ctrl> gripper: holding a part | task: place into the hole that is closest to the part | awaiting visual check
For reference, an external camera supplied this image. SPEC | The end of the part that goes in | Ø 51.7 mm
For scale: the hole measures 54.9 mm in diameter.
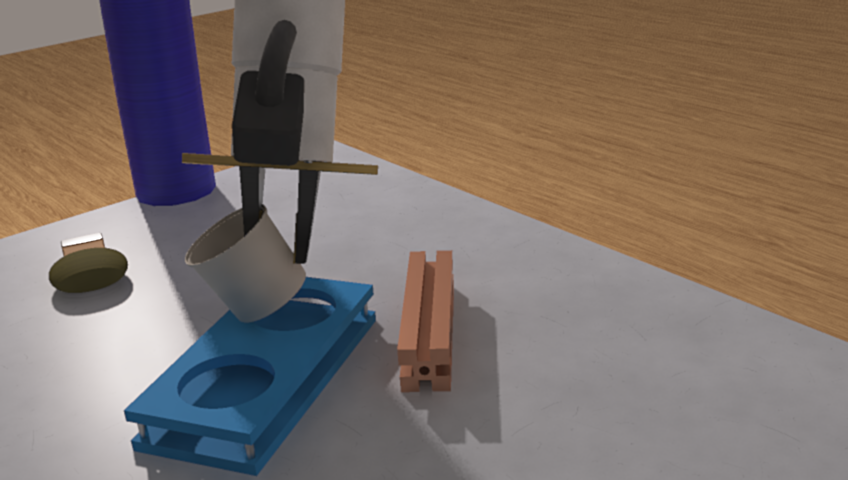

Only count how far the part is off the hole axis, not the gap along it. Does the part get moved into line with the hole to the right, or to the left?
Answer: right

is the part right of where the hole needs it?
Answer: no

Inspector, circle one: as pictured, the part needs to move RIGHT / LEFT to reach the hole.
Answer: Right

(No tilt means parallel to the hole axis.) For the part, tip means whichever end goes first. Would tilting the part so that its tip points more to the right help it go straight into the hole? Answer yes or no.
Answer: no

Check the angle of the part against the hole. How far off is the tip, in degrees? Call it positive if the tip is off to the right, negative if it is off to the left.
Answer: +26°
